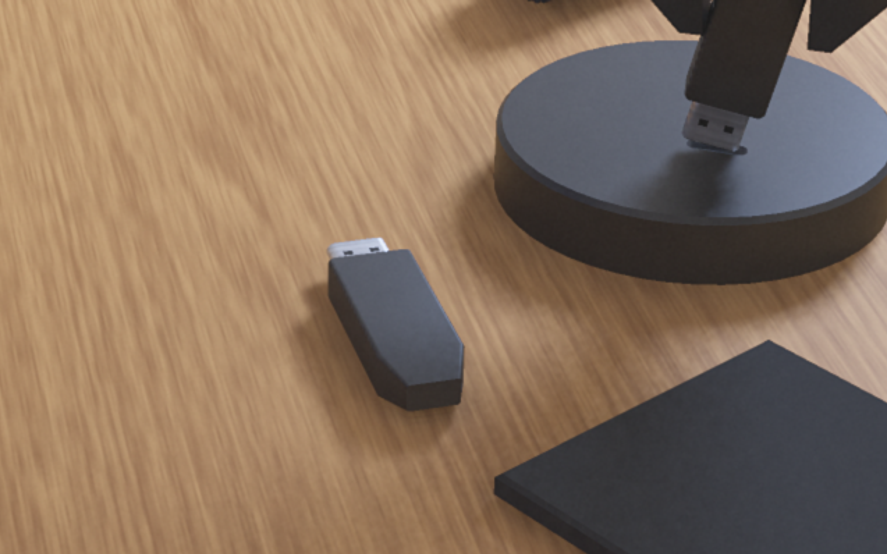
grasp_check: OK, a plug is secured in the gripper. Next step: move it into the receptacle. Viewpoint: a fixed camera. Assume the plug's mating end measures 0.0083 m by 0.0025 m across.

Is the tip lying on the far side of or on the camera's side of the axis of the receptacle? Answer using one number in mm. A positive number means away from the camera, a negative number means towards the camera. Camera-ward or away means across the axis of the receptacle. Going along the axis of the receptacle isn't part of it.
-0.5

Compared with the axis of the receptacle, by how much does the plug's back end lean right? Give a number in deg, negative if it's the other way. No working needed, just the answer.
+12

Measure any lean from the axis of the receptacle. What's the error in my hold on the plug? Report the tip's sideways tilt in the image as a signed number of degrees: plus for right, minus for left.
-12°

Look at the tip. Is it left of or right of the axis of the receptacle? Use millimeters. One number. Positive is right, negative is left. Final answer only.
-1.2

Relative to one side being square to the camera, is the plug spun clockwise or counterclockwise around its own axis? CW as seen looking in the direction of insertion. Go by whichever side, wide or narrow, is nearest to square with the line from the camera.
Counterclockwise

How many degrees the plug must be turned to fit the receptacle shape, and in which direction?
11° clockwise

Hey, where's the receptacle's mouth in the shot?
(717, 147)

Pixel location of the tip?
(709, 141)

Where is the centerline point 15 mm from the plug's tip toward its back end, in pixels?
(741, 49)

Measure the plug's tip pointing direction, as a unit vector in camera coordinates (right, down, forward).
[-0.20, 0.78, 0.60]

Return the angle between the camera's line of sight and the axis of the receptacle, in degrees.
63

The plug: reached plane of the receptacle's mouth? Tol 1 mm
Yes

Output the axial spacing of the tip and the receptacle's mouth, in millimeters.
1.0

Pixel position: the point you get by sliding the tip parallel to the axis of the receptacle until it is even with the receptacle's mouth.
(708, 148)

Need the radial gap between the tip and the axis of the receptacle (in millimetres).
1.3
